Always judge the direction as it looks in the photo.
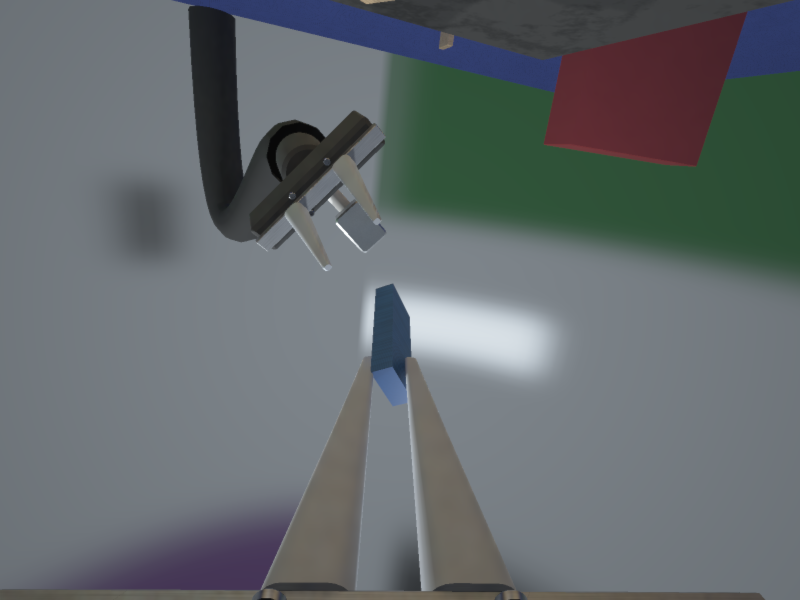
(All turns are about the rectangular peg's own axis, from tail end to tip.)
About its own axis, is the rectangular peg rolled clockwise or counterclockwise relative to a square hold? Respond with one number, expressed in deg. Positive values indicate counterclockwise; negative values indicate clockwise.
24
